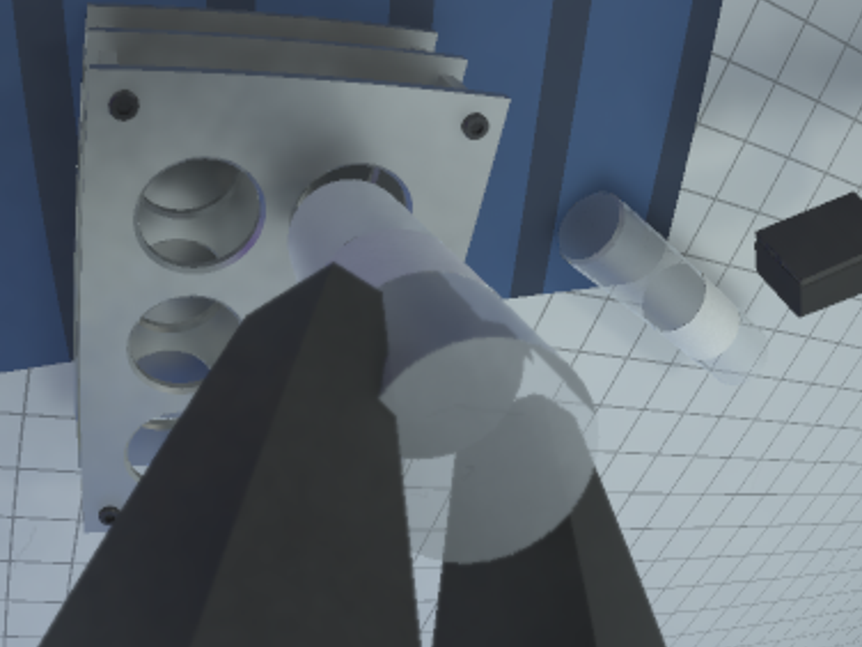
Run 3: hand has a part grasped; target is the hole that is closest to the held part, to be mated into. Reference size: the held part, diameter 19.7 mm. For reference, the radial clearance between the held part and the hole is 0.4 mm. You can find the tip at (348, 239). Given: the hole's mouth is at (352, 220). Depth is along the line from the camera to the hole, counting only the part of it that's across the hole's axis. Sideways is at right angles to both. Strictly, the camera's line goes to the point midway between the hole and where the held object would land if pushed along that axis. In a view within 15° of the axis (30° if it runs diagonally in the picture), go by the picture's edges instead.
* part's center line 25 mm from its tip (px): (373, 278)
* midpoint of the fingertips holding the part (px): (424, 363)
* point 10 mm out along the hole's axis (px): (368, 250)
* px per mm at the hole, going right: 5.8
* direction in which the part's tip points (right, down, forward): [-0.17, -0.37, 0.91]
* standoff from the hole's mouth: 10.5 mm
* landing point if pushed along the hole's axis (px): (332, 208)
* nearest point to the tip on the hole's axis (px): (369, 251)

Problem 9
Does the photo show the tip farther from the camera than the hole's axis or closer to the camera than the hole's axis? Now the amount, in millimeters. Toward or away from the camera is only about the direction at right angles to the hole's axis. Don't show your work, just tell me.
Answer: 4.1 mm closer

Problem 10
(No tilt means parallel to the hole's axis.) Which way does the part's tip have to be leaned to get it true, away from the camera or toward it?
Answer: Toward

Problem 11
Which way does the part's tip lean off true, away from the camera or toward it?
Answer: Away

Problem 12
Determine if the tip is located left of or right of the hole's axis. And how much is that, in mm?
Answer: 2.0 mm left

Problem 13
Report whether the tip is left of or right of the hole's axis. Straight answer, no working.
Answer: left
